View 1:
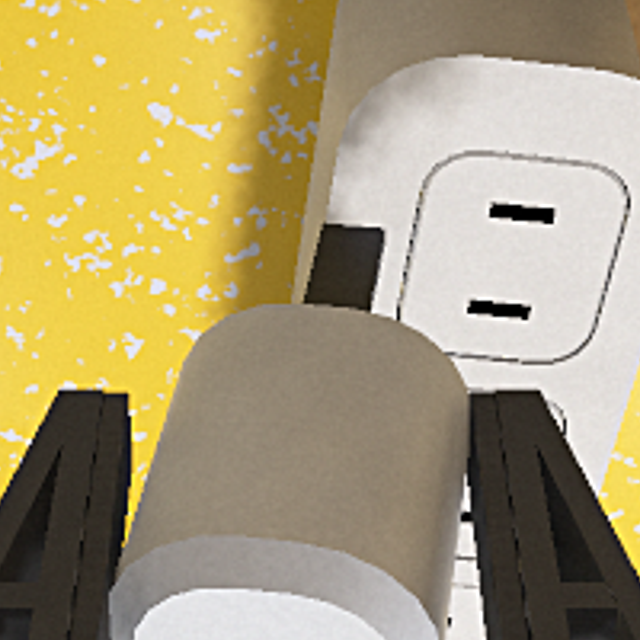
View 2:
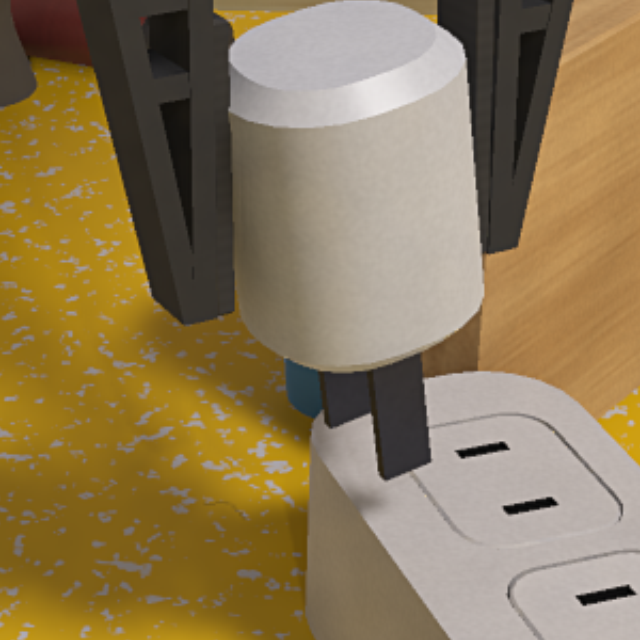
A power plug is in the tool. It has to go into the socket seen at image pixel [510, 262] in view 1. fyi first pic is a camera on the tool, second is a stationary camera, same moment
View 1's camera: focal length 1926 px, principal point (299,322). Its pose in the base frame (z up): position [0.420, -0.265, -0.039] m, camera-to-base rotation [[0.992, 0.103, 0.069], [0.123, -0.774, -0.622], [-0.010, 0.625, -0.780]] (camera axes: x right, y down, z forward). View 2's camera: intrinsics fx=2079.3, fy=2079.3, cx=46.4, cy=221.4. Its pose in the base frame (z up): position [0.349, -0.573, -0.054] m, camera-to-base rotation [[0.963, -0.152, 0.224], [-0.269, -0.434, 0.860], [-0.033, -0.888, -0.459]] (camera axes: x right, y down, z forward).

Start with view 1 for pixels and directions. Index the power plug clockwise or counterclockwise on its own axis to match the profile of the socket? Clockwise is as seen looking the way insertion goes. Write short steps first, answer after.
Across its leading end, its midline runs from (322,278) to (384,284)
Matched to the socket, that would run from (322,275) to (384,287)
So it's rolled about 7° counterclockwise
=> clockwise

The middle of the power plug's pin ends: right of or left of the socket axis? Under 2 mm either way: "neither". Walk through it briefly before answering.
Leading end at (353,281), socket at (510,262)
Gap along the axis ≈ 7.6 mm
Pushed straight in, it lands at (352,236)
Its miss has a component of 155.5 px left
Scale that way ≈ 9.62 px/mm
Offset = 155.5 / 9.62 = 16.2 mm
=> left

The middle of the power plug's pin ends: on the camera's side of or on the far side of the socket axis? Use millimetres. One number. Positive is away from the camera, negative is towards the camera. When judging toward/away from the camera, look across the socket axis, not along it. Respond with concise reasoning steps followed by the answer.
View 1: leading end at (353,281), socket at (510,262)
View 2: leading end at (377,444), socket at (505,477)
Let g be the gap along the axis, d the offset away from view 1's camera, and s the offset to the right in view 1
s ≈ -16.2 mm
In view 1 it looks -0.1 mm out along the axis: 0.61 g + 0.79 d + 0.05 s = -0.1
In view 2 it looks 2.3 mm out along the axis: 0.83 g - 0.41 d + 0.37 s = 2.3
Solving: g = 7.6 mm, d = -4.9 mm
=> -4.9

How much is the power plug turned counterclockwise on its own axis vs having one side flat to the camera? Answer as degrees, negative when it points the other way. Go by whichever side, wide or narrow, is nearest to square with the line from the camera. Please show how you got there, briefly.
Across its leading end, its midline runs from (322,278) to (384,284)
Square to the camera, that would run from (323,274) to (384,288)
So it's rolled about 9° counterclockwise
=> 9

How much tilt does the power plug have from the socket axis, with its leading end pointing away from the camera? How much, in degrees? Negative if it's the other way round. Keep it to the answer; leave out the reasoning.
2

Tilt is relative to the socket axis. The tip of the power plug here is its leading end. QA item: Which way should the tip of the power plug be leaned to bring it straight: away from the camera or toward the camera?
The tip should be leaned 2° toward the camera.

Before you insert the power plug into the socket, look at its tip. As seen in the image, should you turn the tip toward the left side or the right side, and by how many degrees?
The left side, 8 degrees
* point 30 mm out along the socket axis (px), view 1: (535,457)
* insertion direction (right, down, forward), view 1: [0.01, -0.63, 0.78]
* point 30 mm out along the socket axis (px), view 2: (523,262)
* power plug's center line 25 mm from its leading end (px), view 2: (357,267)
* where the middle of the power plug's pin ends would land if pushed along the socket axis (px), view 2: (374,497)

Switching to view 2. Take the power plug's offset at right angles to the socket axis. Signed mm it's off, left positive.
15.5 mm

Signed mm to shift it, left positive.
-15.5 mm
